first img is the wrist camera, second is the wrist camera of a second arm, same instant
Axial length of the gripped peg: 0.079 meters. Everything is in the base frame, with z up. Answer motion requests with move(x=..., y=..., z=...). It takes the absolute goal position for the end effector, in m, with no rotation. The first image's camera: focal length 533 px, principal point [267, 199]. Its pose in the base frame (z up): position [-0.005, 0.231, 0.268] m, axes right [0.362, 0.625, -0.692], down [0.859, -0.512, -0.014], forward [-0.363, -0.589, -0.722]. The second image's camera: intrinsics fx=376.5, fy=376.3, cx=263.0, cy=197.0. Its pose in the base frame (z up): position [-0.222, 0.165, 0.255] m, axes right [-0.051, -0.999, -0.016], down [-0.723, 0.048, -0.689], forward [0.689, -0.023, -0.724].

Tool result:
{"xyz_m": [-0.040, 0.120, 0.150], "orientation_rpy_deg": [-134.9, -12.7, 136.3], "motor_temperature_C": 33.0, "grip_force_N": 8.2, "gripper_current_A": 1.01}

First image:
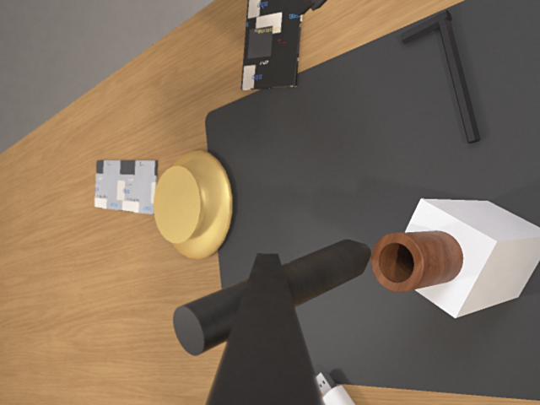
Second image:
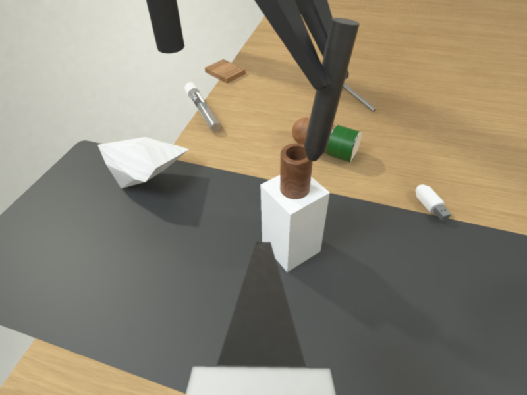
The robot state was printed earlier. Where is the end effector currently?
[-0.040, 0.120, 0.150]
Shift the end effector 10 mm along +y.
move(x=-0.040, y=0.130, z=0.150)
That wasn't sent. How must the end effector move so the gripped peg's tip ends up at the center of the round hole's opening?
move(x=-0.031, y=0.128, z=0.148)
